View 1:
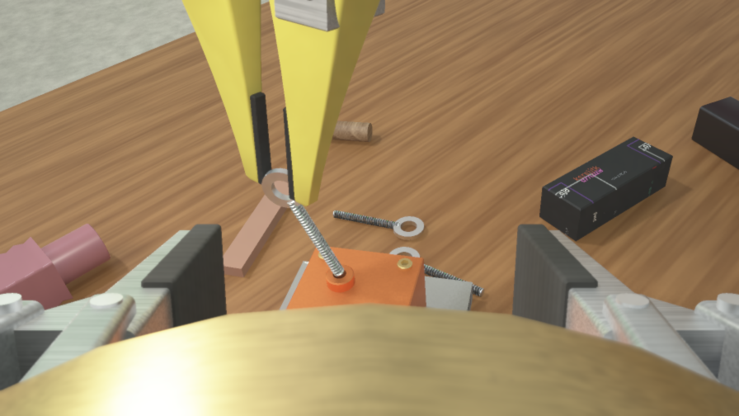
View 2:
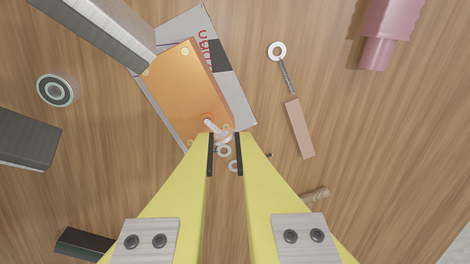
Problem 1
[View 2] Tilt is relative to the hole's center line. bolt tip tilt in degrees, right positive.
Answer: -16.0

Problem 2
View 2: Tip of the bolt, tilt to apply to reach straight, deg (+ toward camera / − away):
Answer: 13.0°

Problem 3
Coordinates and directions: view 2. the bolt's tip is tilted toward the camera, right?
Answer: no
